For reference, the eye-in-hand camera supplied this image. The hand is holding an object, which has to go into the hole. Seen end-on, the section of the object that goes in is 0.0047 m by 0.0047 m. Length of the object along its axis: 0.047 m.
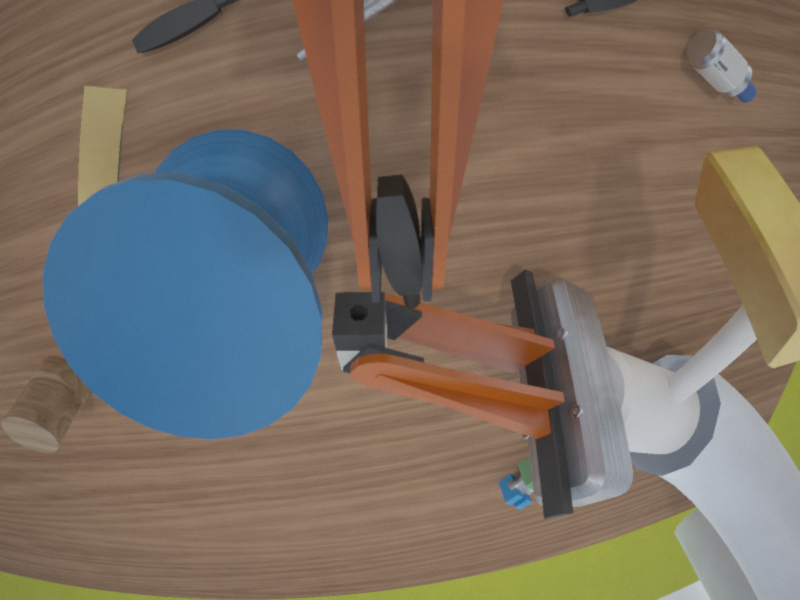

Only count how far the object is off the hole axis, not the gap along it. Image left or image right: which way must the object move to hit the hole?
Image left
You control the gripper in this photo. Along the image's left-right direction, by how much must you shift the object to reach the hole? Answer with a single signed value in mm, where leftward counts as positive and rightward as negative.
+15.9 mm
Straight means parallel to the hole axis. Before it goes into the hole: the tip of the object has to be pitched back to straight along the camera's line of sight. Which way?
Toward the lens
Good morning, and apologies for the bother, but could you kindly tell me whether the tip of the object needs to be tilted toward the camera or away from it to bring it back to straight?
Toward
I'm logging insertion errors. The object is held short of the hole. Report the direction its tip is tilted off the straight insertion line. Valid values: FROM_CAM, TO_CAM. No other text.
FROM_CAM
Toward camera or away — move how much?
2.4 mm toward the camera.
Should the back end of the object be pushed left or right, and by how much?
Right, 6.6°
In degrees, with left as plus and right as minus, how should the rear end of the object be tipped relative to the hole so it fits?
-6.6°
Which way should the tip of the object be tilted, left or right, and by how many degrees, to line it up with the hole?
Left, 6.6 degrees
